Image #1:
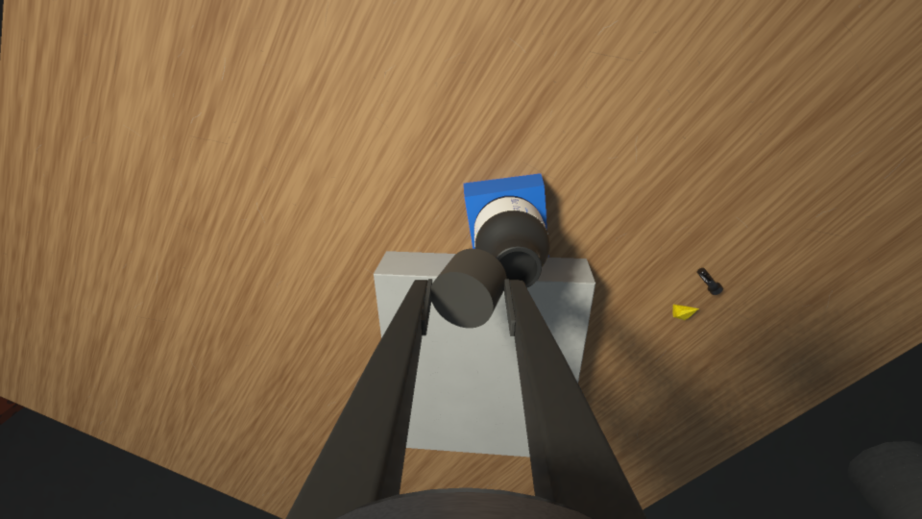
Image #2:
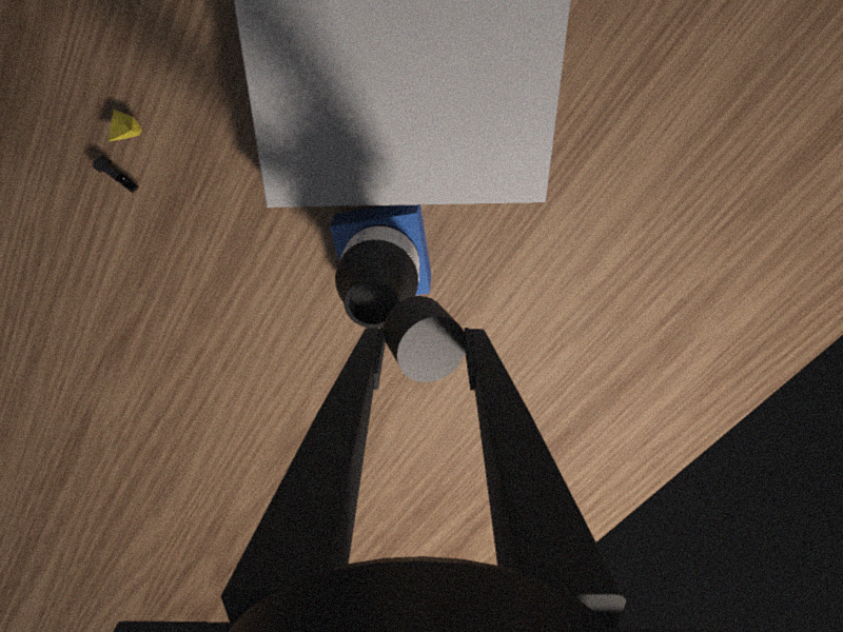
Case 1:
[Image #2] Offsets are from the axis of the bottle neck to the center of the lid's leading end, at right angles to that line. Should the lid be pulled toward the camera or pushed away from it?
pulled

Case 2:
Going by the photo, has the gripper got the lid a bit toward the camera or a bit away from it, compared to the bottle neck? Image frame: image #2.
A bit away from the camera, 1 mm.

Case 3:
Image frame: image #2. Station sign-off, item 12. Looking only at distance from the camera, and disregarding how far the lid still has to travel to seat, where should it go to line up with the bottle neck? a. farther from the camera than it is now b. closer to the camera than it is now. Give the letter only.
b

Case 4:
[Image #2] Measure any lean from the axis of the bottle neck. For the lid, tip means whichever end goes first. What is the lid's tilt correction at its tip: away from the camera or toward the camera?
The tip needs 6.3° toward the camera.

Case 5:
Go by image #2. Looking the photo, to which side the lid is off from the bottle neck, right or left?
Right

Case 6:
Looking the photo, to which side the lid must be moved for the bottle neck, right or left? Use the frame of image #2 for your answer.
Left

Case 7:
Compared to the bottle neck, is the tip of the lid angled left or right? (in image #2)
Left.
